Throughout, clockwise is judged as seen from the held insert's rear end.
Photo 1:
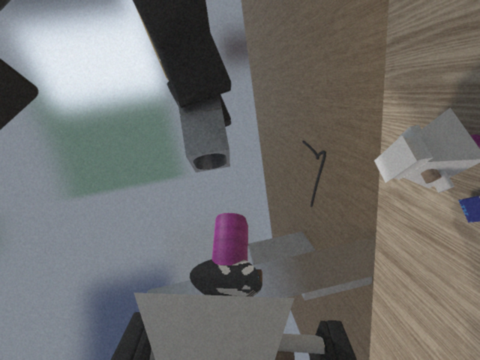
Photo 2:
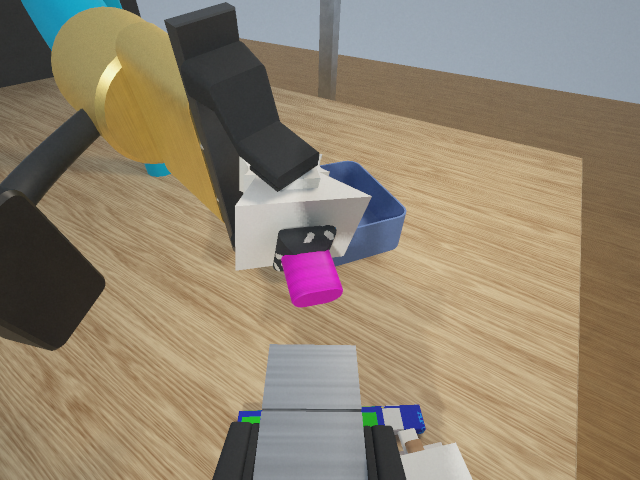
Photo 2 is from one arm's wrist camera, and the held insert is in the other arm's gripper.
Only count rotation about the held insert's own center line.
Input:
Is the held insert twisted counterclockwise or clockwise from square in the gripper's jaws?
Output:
Counterclockwise

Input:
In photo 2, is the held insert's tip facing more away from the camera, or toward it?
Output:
Toward
